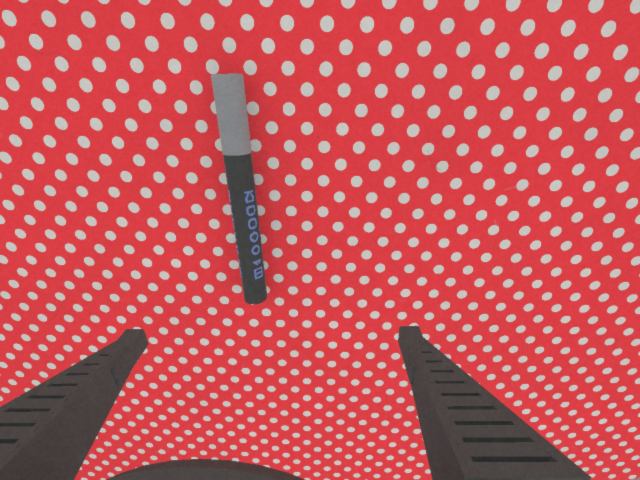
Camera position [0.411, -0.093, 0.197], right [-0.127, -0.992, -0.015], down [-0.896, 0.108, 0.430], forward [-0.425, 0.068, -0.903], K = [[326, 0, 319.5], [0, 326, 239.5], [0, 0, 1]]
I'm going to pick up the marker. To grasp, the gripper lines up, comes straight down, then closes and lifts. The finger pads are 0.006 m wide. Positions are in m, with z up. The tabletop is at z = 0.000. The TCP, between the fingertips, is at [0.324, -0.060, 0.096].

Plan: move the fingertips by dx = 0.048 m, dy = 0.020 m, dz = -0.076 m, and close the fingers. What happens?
The fingers miss it, and close on air.

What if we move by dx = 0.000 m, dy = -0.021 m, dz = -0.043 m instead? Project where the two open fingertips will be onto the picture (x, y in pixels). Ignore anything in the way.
[226, 274] and [422, 271]

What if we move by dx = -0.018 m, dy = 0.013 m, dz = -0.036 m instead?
[169, 317] and [360, 315]

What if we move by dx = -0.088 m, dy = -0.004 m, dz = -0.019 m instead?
[224, 430] and [402, 430]

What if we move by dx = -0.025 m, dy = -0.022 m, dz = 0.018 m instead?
[201, 415] and [468, 414]

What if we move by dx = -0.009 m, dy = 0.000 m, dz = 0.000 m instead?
[154, 352] and [398, 350]

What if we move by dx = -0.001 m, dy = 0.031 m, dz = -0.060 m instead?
[148, 269] and [322, 266]

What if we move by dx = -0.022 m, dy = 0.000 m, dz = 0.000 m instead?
[164, 375] and [398, 373]

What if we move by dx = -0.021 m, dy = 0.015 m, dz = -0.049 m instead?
[178, 307] and [355, 304]
